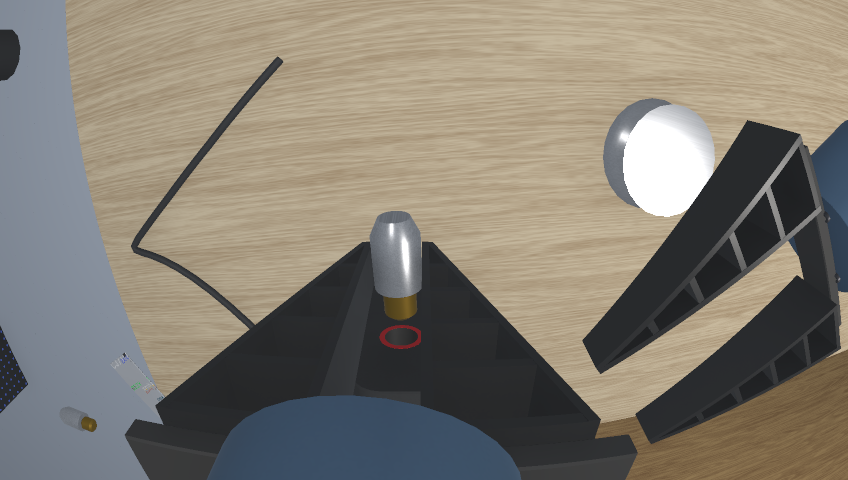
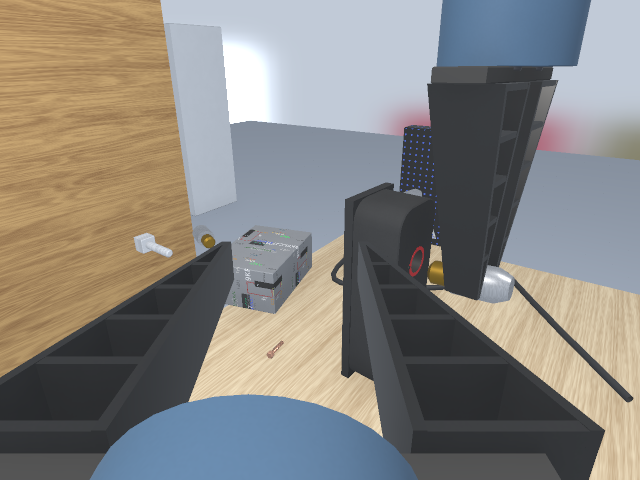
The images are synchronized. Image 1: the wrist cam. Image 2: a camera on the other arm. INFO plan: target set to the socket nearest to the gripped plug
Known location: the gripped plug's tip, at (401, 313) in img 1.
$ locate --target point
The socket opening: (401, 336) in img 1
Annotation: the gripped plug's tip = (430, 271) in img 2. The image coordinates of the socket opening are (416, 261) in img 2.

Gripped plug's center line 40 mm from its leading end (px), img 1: (394, 224)
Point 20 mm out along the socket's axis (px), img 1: (400, 294)
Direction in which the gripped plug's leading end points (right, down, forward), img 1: [0.04, 0.91, 0.42]
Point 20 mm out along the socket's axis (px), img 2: (449, 271)
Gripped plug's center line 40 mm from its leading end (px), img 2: (504, 287)
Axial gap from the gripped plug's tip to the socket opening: 9.0 mm
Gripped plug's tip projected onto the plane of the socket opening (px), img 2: (416, 266)
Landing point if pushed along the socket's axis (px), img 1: (401, 332)
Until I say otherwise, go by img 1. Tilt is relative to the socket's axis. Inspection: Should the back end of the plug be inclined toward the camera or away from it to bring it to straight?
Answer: The back end should be inclined 4.5° away from the camera.
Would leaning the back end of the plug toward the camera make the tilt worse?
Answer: Yes
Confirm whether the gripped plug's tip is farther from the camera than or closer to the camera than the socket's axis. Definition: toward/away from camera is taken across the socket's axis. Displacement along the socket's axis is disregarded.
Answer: Farther
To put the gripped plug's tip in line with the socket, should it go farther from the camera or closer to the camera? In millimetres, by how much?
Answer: Closer, 3.3 mm
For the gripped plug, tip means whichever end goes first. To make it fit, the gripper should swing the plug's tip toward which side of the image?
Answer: Left
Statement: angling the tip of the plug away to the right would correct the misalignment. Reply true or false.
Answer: false
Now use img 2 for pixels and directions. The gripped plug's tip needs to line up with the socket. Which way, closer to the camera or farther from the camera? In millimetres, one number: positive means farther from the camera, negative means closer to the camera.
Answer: -1.5
